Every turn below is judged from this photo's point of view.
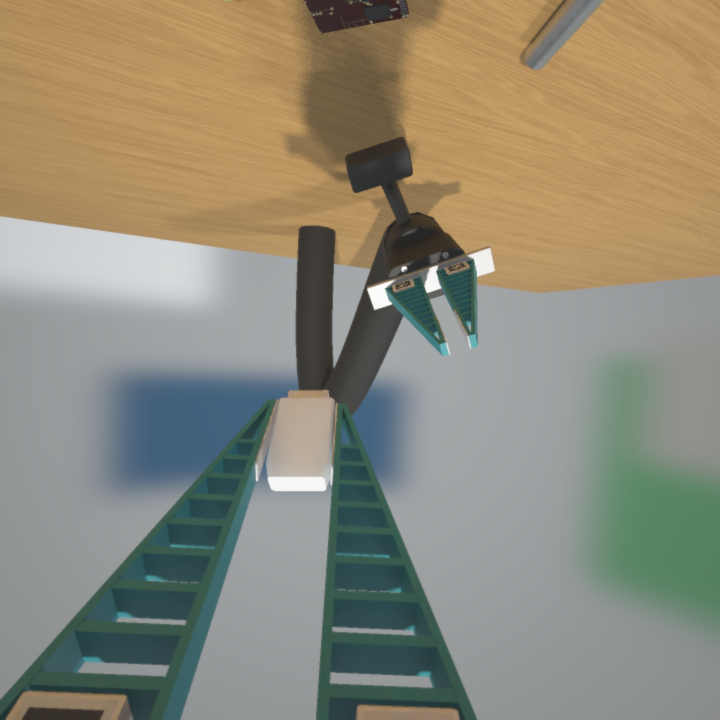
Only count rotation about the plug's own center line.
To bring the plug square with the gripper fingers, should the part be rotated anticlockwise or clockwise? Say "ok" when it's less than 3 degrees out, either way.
clockwise
